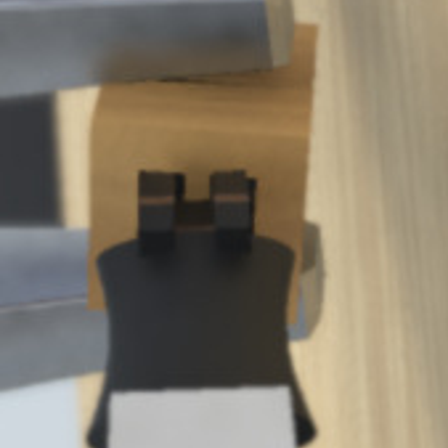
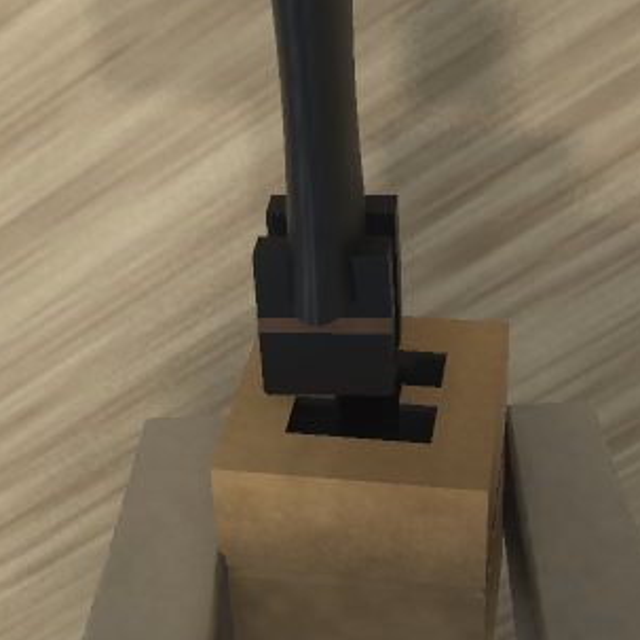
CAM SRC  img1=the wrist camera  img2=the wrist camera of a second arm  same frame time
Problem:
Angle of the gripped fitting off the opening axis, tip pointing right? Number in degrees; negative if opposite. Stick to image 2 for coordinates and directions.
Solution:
1
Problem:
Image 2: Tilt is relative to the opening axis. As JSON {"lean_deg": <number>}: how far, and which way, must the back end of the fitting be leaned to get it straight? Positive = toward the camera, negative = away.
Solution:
{"lean_deg": 6}
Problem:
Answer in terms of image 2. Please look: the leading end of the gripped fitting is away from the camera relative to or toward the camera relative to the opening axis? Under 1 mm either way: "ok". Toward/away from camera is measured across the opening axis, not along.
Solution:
ok
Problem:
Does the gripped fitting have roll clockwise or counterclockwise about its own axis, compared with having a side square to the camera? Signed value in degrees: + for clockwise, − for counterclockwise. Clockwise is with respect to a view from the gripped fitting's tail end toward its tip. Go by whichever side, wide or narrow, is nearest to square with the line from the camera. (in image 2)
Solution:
8
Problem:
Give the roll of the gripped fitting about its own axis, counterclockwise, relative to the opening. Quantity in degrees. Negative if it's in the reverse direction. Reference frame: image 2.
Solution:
4
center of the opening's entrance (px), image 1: (195, 225)
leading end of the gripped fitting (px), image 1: (194, 216)
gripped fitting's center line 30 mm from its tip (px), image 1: (200, 413)
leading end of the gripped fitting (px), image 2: (335, 362)
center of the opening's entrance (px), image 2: (368, 391)
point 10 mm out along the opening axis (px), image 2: (365, 272)
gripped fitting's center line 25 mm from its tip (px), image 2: (314, 14)
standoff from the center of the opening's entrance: 0.24 cm
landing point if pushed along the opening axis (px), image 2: (336, 389)
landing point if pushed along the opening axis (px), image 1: (196, 202)
